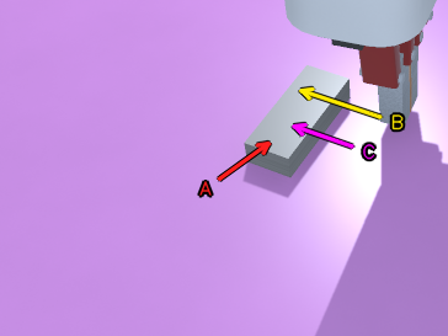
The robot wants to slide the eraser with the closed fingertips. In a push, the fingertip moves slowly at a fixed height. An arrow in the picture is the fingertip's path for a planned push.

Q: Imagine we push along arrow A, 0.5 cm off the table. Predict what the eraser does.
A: It slides along with almost no turn.
